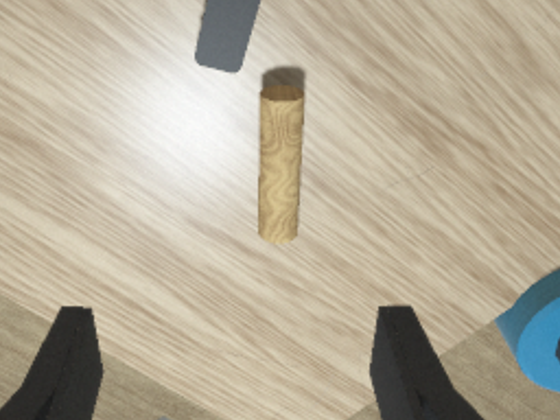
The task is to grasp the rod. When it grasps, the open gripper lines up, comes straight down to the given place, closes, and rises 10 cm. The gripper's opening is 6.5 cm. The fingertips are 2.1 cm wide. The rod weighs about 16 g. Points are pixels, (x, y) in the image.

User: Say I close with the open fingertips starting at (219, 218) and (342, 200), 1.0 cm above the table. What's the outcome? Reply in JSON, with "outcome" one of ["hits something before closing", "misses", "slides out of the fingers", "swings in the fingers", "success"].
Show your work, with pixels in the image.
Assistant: Way in: clear.
The fingers overlap it by 1.1 cm from their tips.
Width at the pads: 2.4 cm
Once gripped, the pads press on it head-on.
Weight: about 16 g
Center of mass: (279, 167), 2.6 cm horizontally from the middle of where it's gripped
The pads can hold that.
Answer: {"outcome": "success"}
